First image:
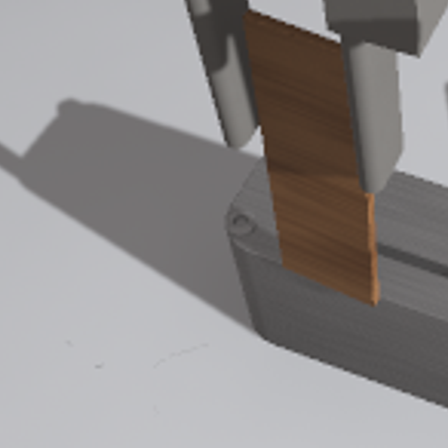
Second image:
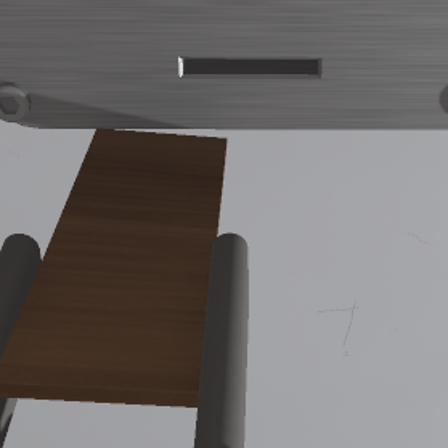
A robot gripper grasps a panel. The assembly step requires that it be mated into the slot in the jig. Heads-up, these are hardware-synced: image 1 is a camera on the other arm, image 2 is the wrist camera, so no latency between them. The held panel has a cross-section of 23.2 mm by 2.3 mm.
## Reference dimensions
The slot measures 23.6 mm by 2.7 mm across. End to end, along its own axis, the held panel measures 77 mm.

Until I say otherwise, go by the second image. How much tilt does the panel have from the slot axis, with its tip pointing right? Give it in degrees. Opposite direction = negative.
0

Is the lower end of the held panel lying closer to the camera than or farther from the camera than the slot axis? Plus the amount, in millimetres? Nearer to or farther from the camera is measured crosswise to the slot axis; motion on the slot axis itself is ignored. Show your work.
The second image: tip at [162, 138], slot at [250, 68]
The first image: tip at [330, 283], slot at [420, 261]
Let g be the gap along the axis, d the offset away from the second image's camera, and s the offset to the right in the second image
s ≈ -13.6 mm
In the second image it looks 13.5 mm out along the axis: 0.36 g + 0.93 d + 0.1 s = 13.5
In the first image it looks -3.9 mm out along the axis: 0.53 g - 0.7 d - 0.48 s = -3.9
Solving: g = 0.9 mm, d = 15.6 mm
Answer: 15.6 mm farther

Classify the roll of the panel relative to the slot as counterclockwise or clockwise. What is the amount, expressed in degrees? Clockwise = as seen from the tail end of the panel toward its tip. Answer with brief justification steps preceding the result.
Across its tip, its midline runs from [96, 133] to [227, 143]
Matched to the slot, that would run from [97, 138] to [227, 138]
So it's rolled about 5° clockwise
Answer: 5 deg clockwise

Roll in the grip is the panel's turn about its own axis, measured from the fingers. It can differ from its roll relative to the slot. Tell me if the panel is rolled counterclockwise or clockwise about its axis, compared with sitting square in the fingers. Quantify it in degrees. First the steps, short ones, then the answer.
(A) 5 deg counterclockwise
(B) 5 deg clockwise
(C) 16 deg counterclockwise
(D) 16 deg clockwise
Across its tip, its midline runs from [96, 133] to [227, 143]
Square in the fingers, that would run from [97, 138] to [227, 138]
So it's rolled about 5° clockwise
Answer: B

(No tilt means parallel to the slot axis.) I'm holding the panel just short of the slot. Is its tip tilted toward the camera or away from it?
Away from the camera.
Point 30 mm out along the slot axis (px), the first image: [417, 183]
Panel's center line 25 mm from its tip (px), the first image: [323, 215]
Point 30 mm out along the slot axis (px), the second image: [246, 141]
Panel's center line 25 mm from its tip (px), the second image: [147, 198]
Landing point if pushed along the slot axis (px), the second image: [162, 136]
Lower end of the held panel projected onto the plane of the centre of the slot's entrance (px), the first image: [330, 285]

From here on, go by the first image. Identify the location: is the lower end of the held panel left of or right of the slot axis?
Left

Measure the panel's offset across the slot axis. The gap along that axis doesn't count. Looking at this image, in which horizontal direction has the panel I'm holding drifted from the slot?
To the left.
